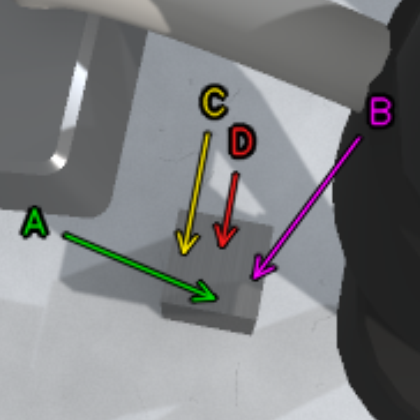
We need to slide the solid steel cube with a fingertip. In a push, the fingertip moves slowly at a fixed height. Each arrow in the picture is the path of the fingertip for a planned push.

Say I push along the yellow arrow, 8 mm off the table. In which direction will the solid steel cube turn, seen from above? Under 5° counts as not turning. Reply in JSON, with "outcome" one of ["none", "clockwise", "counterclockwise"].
{"outcome": "counterclockwise"}
